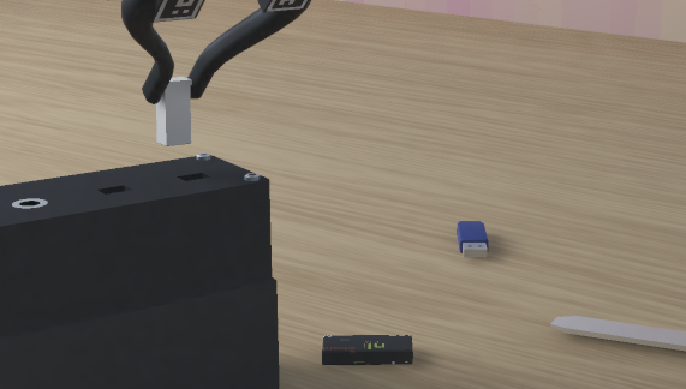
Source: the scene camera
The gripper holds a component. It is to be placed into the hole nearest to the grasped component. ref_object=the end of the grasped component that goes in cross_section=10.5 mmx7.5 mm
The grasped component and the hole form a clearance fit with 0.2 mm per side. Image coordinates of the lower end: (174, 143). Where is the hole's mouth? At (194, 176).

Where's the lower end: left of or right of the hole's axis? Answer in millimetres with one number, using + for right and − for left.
-7

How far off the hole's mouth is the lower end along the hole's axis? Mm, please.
11 mm

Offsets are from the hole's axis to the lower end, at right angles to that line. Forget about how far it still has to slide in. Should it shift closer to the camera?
Yes

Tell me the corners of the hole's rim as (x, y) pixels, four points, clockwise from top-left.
(176, 176), (202, 172), (211, 177), (186, 181)

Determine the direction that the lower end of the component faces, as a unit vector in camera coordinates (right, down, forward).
[-0.03, 0.96, 0.28]

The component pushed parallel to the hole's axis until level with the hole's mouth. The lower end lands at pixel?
(175, 172)

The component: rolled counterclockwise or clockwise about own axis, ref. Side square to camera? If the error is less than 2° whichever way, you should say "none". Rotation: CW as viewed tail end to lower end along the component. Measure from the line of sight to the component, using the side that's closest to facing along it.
counterclockwise

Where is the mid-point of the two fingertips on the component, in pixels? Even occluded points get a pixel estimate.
(170, 94)

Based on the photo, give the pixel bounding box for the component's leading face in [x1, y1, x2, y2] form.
[157, 140, 191, 146]

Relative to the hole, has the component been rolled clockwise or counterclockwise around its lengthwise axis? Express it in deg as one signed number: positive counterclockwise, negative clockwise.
+0.7

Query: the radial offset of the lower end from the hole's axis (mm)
11 mm

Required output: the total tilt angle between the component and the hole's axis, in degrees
2.2°
